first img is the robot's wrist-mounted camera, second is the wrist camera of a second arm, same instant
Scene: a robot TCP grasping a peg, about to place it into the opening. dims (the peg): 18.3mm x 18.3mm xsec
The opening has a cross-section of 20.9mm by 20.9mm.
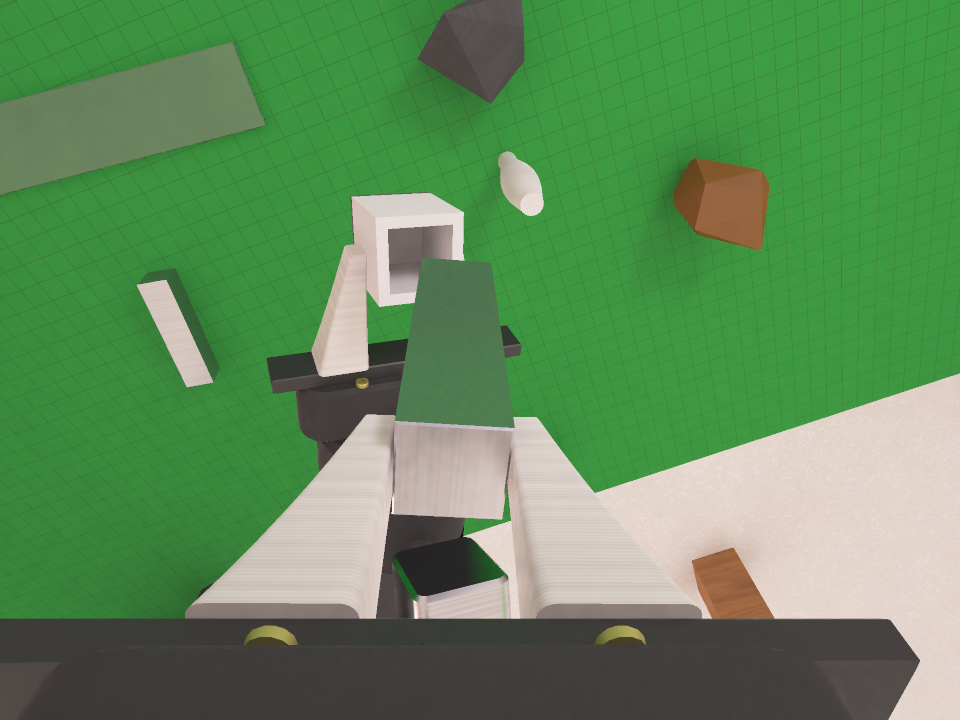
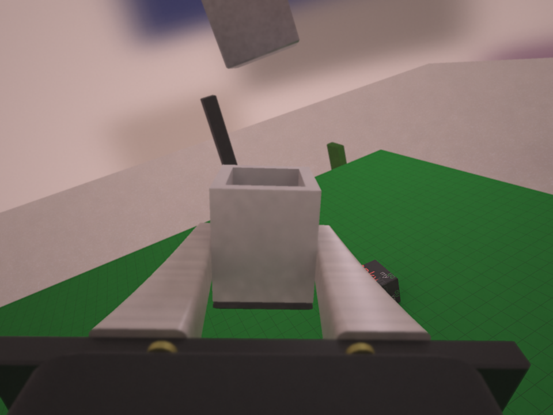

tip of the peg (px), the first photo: (454, 292)
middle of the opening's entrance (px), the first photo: (421, 259)
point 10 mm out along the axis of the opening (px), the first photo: (431, 269)
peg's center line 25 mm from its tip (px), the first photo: (453, 331)
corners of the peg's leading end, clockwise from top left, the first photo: (422, 256), (491, 262), (484, 325), (418, 320)
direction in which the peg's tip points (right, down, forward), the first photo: [-0.03, -0.46, 0.89]
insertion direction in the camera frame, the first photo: [-0.39, -0.41, 0.83]
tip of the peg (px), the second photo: (264, 56)
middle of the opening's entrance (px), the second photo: (265, 176)
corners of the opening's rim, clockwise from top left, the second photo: (232, 167), (299, 169), (305, 186), (225, 184)
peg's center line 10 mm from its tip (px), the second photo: (251, 15)
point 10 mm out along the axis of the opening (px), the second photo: (266, 141)
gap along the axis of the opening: 31.8 mm
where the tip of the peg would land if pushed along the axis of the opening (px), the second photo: (262, 175)
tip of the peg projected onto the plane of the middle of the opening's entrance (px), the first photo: (418, 259)
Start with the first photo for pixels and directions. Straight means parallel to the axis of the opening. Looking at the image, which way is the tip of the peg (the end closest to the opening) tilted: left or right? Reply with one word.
right
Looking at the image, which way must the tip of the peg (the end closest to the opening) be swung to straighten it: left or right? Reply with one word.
left
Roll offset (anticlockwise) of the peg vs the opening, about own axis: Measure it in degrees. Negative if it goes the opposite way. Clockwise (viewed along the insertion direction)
-3
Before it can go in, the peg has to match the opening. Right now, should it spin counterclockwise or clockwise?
counterclockwise
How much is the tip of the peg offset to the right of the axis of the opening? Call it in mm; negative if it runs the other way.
-0.9
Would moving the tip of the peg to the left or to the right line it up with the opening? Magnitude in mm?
right, 0.9 mm
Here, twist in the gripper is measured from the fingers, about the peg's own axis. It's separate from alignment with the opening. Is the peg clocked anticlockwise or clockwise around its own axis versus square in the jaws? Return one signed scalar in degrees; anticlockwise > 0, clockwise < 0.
-3
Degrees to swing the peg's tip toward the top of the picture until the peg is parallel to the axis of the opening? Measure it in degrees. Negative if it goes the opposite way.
-1
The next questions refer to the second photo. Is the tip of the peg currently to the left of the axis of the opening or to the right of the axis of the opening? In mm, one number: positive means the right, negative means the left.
-0.9
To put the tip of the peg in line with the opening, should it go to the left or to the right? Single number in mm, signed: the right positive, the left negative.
+0.9
